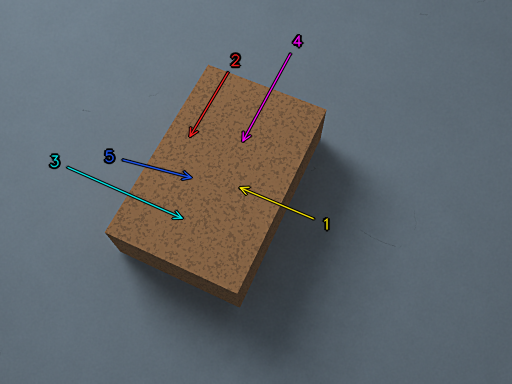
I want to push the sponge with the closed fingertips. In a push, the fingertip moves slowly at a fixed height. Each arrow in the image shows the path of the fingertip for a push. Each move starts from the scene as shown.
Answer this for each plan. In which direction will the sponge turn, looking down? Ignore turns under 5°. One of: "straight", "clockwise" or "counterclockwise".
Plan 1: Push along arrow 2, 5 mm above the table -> counterclockwise
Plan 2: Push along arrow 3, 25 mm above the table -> counterclockwise
